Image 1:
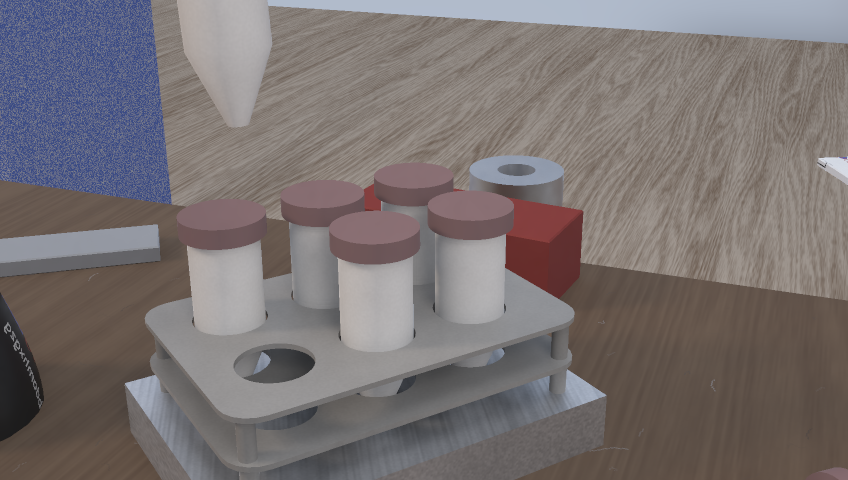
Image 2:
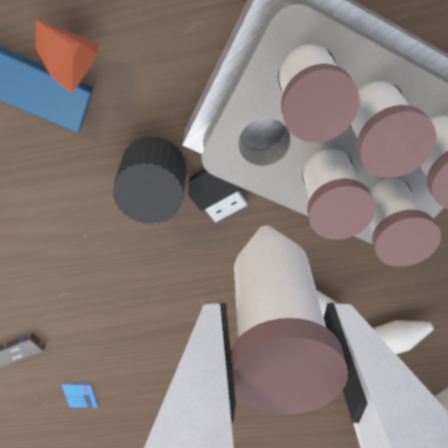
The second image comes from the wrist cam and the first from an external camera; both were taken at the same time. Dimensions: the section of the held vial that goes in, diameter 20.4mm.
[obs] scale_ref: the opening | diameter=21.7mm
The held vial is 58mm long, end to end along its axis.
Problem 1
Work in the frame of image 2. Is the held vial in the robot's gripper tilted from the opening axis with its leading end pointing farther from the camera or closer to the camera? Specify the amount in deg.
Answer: 4 degrees farther
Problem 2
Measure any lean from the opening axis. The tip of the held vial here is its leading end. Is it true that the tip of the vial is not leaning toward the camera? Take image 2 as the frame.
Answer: Yes
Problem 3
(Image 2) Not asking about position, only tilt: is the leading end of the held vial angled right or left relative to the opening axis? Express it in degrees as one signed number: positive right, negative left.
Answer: -1
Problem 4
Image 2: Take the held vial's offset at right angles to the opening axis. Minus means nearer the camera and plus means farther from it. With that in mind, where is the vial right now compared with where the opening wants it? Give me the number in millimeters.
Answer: -3.2 mm
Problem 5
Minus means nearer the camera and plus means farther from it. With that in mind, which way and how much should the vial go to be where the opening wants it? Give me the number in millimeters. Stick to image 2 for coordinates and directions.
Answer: +3.2 mm
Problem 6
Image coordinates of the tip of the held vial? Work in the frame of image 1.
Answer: (238, 124)
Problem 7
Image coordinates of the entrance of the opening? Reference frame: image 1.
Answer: (274, 362)
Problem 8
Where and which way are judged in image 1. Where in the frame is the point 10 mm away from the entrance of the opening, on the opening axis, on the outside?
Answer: (272, 329)
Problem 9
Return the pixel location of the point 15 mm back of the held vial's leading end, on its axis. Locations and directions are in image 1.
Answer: (230, 62)
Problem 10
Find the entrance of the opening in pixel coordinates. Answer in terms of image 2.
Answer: (264, 142)
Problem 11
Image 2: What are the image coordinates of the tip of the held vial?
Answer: (265, 232)
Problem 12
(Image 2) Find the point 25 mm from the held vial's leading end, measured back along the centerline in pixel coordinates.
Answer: (273, 282)
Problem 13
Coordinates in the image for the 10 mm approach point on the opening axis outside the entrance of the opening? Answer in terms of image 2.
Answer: (266, 154)
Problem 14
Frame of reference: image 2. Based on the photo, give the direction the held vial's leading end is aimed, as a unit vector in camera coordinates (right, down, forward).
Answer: [0.06, -0.59, 0.81]
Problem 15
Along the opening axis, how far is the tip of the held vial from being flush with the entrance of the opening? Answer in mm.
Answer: 66.2 mm
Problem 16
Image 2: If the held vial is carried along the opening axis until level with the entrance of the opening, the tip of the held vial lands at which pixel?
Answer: (253, 137)
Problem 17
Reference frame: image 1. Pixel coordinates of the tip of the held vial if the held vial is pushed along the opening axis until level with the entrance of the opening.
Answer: (256, 367)
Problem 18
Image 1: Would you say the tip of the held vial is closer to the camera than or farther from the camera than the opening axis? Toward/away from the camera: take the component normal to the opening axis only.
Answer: closer
